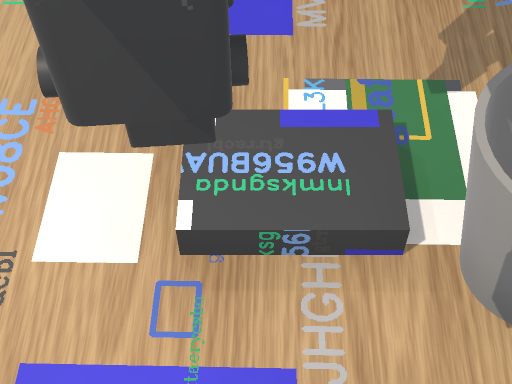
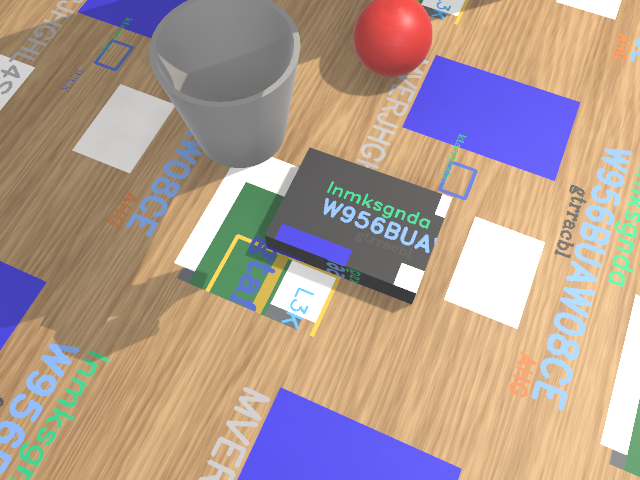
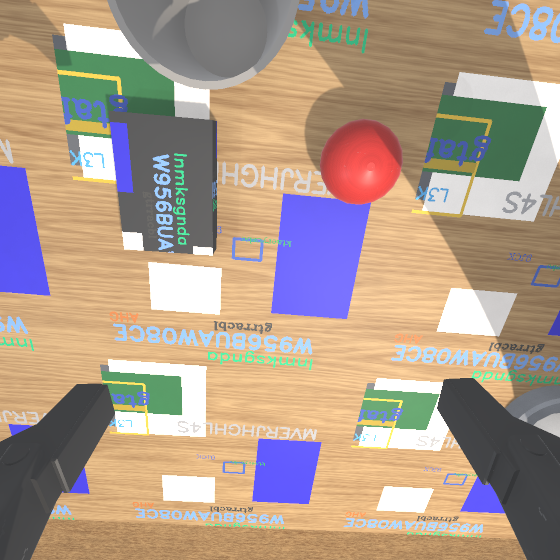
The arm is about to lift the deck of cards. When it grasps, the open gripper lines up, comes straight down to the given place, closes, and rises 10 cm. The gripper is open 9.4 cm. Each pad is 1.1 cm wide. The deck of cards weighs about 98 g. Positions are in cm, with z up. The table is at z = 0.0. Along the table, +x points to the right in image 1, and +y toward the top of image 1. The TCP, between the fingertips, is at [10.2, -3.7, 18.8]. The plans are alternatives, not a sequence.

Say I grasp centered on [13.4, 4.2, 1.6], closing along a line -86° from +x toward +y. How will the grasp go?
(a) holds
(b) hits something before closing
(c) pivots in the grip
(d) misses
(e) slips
a

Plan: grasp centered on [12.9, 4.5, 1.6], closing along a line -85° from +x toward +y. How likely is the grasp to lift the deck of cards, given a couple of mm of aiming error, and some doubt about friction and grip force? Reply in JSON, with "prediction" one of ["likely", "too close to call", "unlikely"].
{"prediction": "too close to call"}

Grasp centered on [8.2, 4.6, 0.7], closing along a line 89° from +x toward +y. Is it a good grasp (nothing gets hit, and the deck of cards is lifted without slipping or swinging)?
Yes.
